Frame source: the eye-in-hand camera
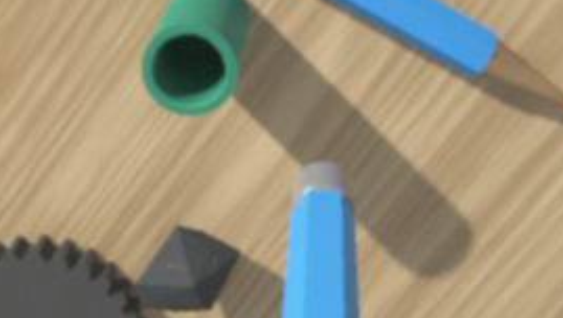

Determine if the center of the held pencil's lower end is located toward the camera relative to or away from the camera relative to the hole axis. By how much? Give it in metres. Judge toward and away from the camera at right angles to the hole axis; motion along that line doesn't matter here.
0.0134 m away

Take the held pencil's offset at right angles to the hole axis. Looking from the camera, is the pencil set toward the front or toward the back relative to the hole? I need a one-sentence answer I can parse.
It is set toward the back.
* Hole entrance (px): [189, 70]
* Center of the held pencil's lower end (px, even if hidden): [323, 187]
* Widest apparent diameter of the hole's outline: 74 px
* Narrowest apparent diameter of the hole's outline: 69 px
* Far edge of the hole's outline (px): [184, 104]
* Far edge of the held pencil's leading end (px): [319, 210]
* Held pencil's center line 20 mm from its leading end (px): [322, 236]
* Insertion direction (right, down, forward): [-0.01, -0.35, 0.94]
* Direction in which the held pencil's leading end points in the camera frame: [0.00, -0.34, 0.94]
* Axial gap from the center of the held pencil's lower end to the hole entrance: 0.0103 m
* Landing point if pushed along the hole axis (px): [323, 166]
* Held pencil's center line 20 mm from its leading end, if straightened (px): [323, 236]
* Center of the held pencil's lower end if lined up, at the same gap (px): [182, 88]
